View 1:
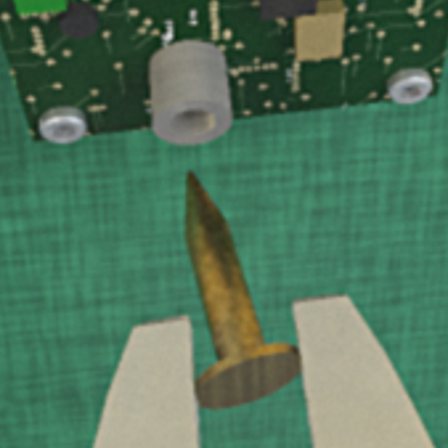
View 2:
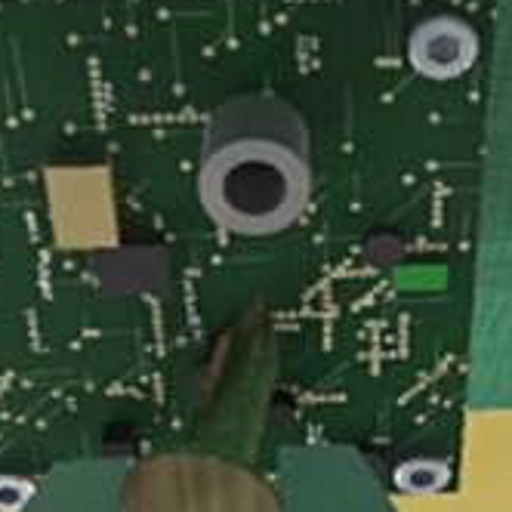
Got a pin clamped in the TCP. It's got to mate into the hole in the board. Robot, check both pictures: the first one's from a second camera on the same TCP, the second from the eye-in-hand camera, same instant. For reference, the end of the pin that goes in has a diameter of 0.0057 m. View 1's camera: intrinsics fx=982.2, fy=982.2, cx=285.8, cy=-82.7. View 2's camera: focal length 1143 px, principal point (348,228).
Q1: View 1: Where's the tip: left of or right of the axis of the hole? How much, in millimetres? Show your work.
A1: Tip at (189,172), hole at (192,123)
Gap along the axis ≈ 10.7 mm
Pushed straight in, it lands at (183,102)
Its miss has a component of 7.0 px left
Scale that way ≈ 7.37 px/mm
Offset = 7.0 / 7.37 = 0.9 mm
Answer: Left, 0.9 mm
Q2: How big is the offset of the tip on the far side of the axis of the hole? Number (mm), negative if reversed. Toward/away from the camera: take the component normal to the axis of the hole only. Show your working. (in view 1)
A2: View 1: tip at (189,172), hole at (192,123)
View 2: tip at (265,295), hole at (254,188)
Let g be the gap along the axis, d the offset away from view 1's camera, and s the offset to the right in view 1
s ≈ -0.9 mm
In view 1 it looks 6.1 mm out along the axis: 0.84 g + 0.54 d = 6.1
In view 2 it looks 10.1 mm out along the axis: 0.52 g - 0.85 d + 0.05 s = 10.1
Solving: g = 10.7 mm, d = -5.4 mm
Answer: -5.4
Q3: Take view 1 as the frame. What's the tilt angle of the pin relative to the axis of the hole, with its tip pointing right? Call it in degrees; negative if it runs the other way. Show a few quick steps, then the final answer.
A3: Tip at (189,172)
20 mm back along its center line: (232,322)
If it were straight, that would be at (202,330)
The difference has a component of 31.1 px right
At about 8.89 px/mm, that's 31.1 / 8.89 = 3.5 mm
Its back end leans asin(3.5 / 20) = 10° that way, so its tip points left
Answer: -10
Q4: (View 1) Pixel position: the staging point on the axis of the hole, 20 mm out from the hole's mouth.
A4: (204,260)
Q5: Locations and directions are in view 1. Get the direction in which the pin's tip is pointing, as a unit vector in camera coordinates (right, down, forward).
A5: [-0.31, -0.67, 0.67]
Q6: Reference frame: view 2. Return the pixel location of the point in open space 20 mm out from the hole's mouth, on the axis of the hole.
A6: (251,312)
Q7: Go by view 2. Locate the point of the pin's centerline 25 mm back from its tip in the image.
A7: (205,495)
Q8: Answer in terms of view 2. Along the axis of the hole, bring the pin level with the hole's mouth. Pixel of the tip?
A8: (265,232)
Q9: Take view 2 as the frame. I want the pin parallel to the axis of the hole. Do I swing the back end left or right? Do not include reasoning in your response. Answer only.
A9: Right
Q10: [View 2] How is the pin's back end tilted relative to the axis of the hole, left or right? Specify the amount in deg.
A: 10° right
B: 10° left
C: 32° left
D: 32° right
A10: B
